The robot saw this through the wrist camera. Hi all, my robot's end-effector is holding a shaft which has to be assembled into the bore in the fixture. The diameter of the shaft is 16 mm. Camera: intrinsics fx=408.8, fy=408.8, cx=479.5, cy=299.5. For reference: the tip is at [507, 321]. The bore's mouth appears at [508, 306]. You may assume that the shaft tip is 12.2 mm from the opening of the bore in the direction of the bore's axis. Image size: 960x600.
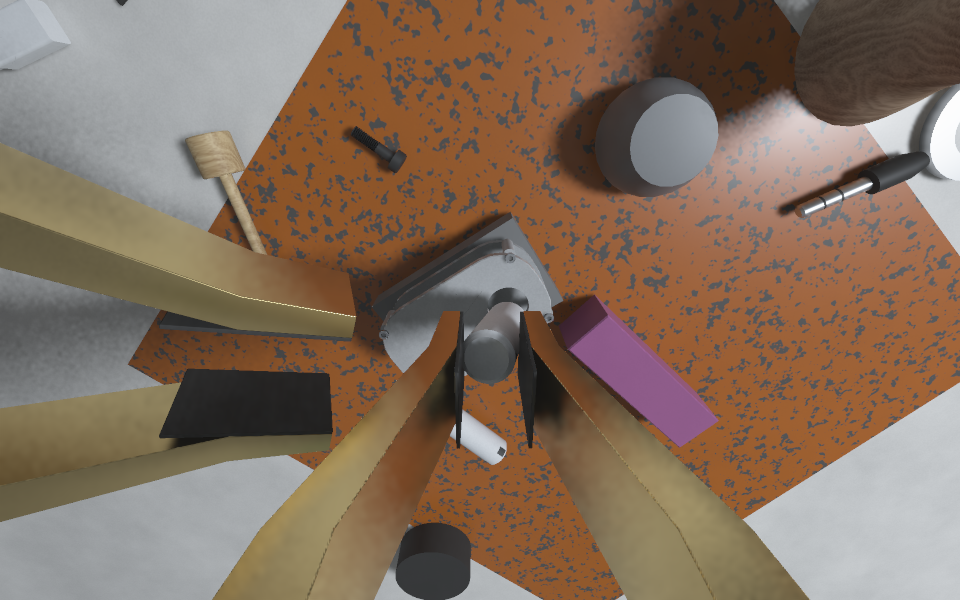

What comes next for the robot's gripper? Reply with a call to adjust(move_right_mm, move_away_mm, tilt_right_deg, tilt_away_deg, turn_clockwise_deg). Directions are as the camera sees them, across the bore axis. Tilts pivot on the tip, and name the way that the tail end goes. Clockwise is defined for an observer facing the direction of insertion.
adjust(1.0, -0.4, 9, 15, 0)
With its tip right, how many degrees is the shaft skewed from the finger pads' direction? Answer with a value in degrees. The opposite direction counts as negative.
11
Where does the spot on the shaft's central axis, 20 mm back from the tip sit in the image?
[500, 334]
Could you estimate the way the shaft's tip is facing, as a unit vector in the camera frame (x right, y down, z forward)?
[0.19, -0.17, 0.97]
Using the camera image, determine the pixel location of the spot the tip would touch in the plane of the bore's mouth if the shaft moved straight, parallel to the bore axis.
[505, 308]
